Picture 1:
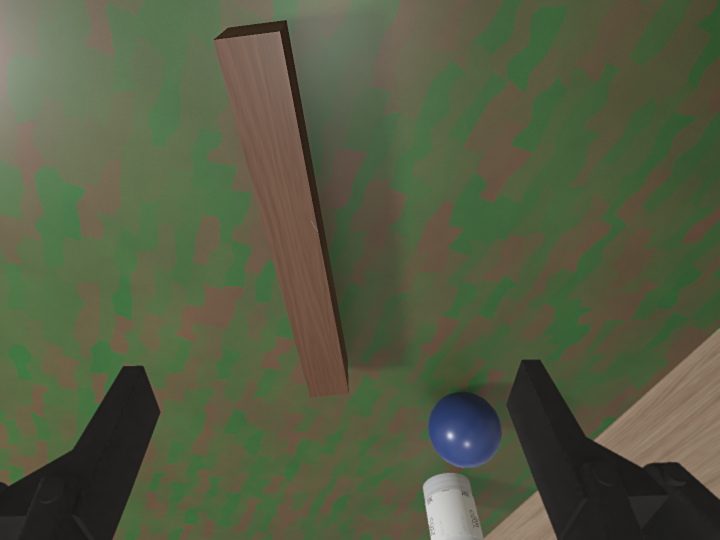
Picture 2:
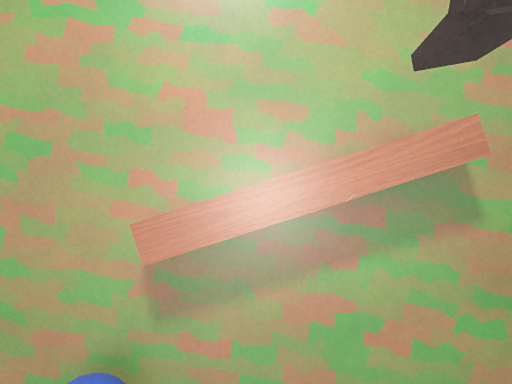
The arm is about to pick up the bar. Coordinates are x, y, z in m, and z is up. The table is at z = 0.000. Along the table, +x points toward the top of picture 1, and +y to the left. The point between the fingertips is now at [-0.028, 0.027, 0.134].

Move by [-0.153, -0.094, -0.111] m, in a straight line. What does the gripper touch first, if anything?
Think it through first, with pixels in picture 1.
Path of the gripper's tip: [336, 386] to [481, 399]
Height above the table: 0.134 m to 0.023 m
Nothing is in the way.
Answer: Nothing
